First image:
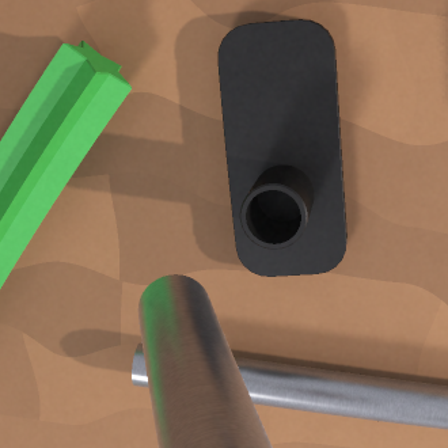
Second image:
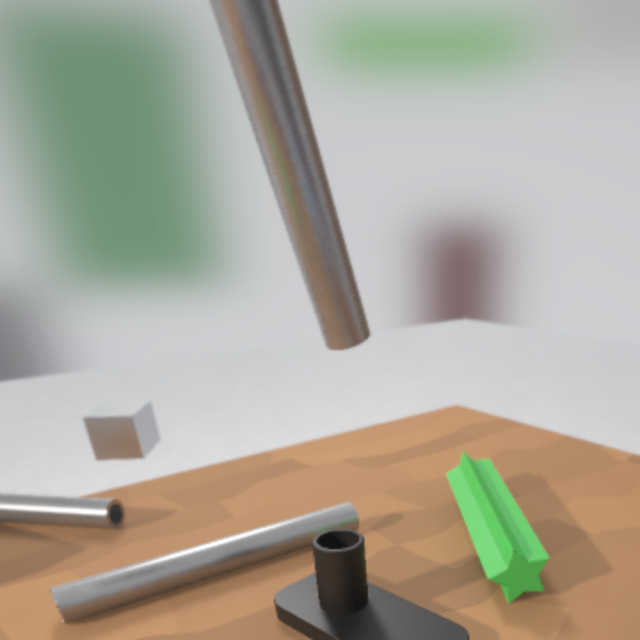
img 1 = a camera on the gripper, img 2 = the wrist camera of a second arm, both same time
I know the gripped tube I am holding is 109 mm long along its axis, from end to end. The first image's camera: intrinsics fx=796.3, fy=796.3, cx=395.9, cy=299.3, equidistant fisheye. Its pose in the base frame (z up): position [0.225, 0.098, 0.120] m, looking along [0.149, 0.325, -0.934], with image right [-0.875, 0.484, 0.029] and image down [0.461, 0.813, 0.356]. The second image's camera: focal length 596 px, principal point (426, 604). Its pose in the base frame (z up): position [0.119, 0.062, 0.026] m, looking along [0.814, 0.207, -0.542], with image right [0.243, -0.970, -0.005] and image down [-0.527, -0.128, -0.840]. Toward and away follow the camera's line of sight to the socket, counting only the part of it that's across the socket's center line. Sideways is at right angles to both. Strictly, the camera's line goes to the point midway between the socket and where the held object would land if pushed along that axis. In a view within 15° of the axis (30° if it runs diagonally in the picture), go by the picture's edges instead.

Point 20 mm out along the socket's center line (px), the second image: (332, 475)
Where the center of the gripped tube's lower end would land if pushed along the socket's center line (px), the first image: (229, 222)
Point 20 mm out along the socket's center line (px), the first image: (261, 242)
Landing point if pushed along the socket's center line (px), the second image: (361, 527)
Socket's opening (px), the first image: (273, 217)
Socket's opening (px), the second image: (338, 539)
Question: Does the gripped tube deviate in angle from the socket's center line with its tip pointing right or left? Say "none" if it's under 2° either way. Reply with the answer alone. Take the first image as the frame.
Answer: Left
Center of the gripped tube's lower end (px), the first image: (174, 310)
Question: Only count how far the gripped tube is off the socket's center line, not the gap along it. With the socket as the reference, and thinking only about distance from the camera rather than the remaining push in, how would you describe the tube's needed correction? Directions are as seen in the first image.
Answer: Closer to the camera
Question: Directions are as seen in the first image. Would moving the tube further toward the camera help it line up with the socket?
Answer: Yes
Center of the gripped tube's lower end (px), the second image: (348, 339)
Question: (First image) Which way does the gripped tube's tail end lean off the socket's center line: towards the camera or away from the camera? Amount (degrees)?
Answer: Towards, 11°
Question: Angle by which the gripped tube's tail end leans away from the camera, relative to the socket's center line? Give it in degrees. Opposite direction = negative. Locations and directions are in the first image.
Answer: -11
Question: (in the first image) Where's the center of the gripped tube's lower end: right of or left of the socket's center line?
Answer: Left
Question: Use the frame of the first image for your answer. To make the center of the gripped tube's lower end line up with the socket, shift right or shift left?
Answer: Right
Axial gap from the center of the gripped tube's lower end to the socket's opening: 54 mm
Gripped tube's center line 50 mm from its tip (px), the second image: (272, 94)
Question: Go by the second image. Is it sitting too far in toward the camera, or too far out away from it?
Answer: Too far out away from it
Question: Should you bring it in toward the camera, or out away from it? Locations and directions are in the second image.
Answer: In toward the camera
